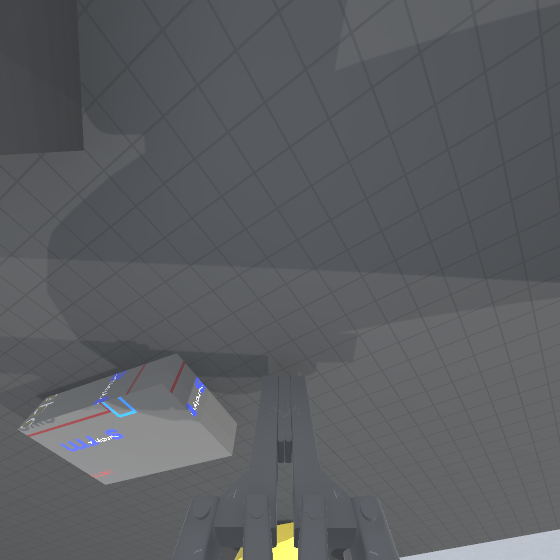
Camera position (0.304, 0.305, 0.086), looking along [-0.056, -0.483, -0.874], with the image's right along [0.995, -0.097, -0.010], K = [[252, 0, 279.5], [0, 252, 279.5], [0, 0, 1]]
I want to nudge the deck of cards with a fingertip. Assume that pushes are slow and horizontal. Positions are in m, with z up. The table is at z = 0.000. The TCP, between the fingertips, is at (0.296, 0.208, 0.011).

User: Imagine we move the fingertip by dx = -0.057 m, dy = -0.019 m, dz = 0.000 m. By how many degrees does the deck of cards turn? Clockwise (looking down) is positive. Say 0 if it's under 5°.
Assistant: 0

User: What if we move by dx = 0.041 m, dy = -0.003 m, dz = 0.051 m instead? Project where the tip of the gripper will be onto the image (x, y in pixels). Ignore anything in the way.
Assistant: (438, 546)
